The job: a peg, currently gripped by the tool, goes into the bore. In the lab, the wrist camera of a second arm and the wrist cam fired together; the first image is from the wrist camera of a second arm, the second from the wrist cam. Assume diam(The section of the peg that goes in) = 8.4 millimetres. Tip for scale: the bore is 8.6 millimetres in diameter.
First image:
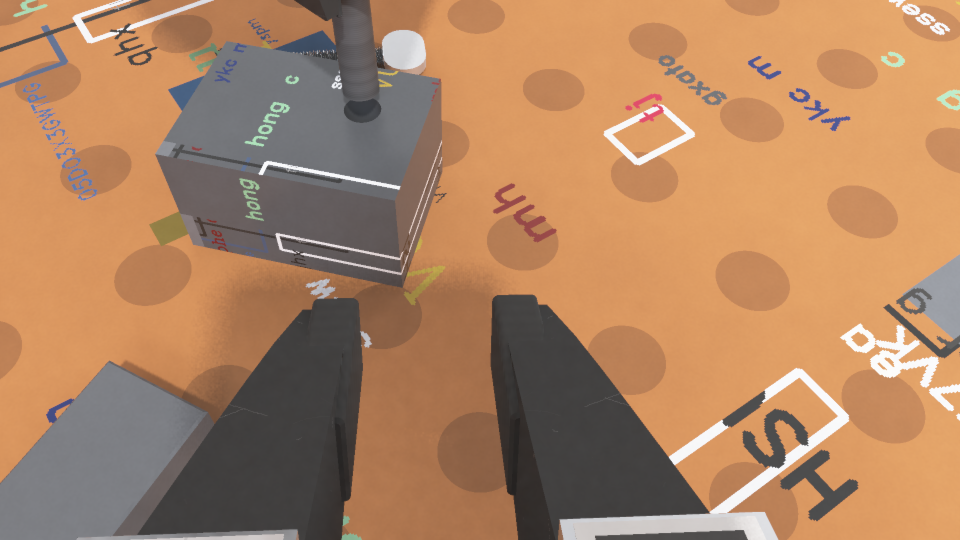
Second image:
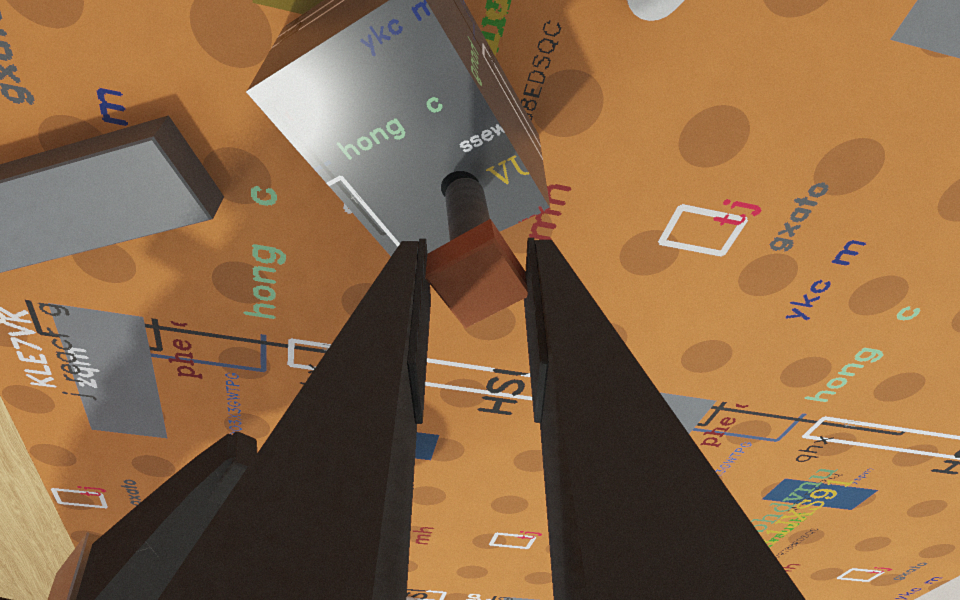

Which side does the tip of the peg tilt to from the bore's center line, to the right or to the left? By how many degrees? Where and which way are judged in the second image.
5° left
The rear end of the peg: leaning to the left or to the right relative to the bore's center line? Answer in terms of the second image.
Right
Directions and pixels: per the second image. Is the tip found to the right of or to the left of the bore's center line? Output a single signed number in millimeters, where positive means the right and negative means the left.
1.0
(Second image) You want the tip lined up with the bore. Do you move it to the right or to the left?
Left
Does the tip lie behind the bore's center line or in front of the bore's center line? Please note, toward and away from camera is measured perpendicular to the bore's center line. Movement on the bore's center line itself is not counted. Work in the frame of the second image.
In front
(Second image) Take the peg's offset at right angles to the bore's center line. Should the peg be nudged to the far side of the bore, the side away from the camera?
Yes
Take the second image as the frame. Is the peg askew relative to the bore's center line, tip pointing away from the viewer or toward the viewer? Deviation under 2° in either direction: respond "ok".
Away
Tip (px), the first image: (361, 90)
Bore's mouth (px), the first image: (362, 109)
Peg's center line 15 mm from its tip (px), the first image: (353, 31)
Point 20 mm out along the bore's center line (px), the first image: (354, 39)
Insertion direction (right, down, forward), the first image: [-0.03, 0.58, 0.81]
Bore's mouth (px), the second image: (460, 187)
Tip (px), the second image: (464, 195)
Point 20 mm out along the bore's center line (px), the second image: (459, 245)
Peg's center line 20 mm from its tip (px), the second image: (472, 245)
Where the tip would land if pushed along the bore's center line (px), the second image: (465, 184)
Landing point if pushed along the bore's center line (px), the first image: (362, 105)
